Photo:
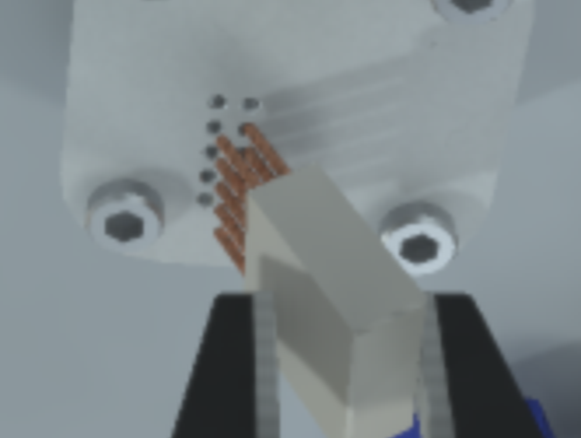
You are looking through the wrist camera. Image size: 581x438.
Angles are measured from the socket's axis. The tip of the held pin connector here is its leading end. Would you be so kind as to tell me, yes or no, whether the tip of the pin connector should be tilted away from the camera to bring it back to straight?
Yes
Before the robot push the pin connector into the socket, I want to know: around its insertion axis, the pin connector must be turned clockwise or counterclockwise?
Clockwise
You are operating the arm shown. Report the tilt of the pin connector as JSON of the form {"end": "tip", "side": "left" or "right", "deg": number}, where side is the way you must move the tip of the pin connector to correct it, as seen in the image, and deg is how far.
{"end": "tip", "side": "right", "deg": 30}
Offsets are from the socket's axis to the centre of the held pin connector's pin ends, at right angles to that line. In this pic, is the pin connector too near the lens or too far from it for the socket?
Too far
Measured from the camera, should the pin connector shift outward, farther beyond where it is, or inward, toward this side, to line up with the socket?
Inward
